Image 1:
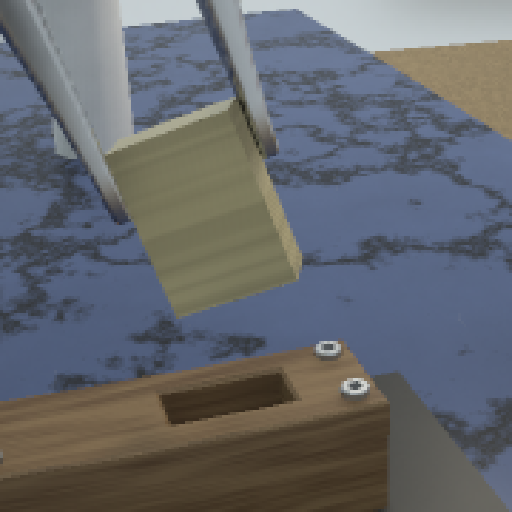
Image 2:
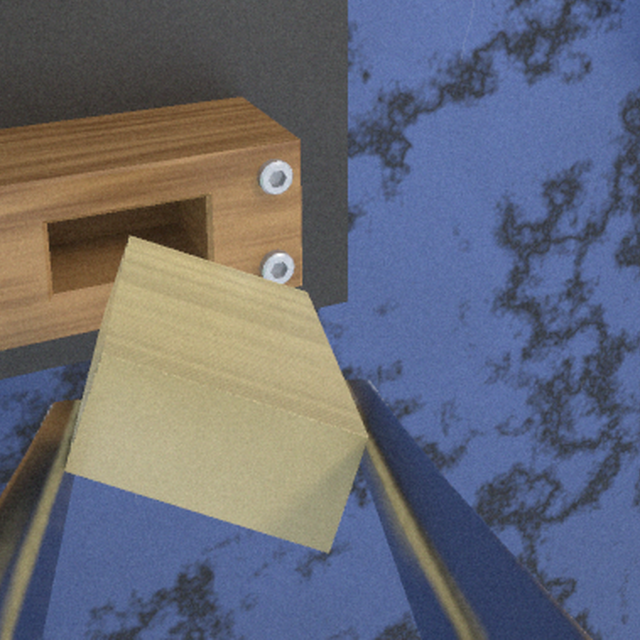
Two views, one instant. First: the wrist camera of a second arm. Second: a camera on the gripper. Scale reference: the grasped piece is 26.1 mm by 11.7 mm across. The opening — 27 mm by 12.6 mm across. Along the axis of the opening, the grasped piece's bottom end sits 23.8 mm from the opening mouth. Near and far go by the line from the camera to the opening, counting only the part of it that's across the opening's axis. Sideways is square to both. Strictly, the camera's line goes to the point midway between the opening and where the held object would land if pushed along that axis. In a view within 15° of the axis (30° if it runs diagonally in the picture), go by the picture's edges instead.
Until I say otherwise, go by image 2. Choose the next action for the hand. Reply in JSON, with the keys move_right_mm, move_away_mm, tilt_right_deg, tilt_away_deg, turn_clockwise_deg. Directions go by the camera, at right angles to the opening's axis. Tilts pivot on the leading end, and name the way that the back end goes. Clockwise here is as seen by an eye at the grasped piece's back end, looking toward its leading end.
{"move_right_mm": -5.4, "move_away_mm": -0.3, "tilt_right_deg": 11, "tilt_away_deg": 16, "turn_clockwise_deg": -22}
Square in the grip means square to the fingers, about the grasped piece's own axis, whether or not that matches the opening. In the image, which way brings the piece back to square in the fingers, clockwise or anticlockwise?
anticlockwise
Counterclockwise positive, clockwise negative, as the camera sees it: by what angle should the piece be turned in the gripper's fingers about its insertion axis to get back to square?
22°
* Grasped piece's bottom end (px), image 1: (240, 288)
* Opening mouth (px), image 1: (226, 395)
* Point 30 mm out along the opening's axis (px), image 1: (216, 268)
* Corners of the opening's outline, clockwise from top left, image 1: (158, 391), (279, 369), (296, 398), (170, 423)
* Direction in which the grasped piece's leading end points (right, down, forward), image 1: [0.36, 0.89, 0.26]
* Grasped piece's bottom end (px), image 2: (205, 303)
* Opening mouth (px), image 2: (132, 246)
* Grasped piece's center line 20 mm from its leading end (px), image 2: (210, 371)
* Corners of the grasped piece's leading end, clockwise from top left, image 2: (129, 235), (307, 292), (281, 370), (103, 314)
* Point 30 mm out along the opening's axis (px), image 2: (184, 348)
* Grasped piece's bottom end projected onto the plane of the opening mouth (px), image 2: (160, 230)
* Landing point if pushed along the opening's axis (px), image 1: (247, 386)
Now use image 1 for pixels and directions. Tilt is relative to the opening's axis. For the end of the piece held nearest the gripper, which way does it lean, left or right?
left
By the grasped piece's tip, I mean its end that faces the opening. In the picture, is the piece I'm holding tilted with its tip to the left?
No
